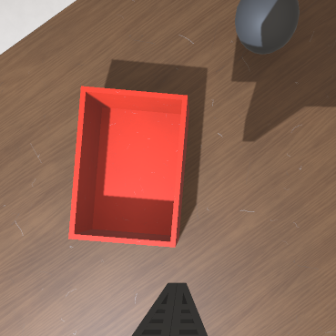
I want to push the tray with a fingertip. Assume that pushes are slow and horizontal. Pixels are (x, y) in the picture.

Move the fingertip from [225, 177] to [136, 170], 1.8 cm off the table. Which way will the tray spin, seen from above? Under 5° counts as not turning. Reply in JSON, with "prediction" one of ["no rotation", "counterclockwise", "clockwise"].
{"prediction": "no rotation"}
